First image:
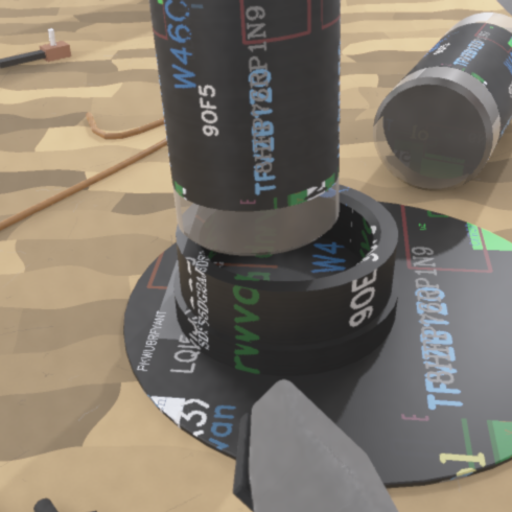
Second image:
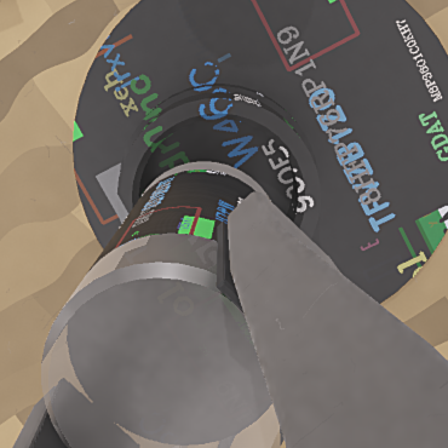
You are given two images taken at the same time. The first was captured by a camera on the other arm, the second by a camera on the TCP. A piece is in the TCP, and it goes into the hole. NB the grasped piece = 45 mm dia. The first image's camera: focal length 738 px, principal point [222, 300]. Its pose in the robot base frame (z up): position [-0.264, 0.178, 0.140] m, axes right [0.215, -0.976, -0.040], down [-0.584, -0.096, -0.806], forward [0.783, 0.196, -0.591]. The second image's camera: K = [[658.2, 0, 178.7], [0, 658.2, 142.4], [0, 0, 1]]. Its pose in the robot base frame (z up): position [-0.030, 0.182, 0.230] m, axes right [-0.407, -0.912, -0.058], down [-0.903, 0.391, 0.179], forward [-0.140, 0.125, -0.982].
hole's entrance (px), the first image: [285, 227]
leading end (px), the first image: [257, 218]
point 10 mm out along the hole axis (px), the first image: [285, 197]
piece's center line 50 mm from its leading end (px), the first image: [246, 35]
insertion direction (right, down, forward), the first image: [0.04, 0.81, 0.59]
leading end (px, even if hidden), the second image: [205, 231]
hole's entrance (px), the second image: [218, 199]
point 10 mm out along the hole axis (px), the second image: [218, 208]
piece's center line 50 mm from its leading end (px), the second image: [189, 295]
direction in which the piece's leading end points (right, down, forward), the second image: [0.12, -0.17, 0.98]
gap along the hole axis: 6 mm
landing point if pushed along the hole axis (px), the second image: [206, 225]
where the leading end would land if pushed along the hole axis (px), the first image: [258, 237]
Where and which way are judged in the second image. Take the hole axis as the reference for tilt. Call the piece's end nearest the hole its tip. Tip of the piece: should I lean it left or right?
Left.
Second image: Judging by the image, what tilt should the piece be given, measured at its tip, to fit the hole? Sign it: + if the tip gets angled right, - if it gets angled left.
-3.4°
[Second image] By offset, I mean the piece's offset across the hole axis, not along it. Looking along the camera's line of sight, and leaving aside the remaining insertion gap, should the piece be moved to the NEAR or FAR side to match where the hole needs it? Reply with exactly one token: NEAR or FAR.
NEAR
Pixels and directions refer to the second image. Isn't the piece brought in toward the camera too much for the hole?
No
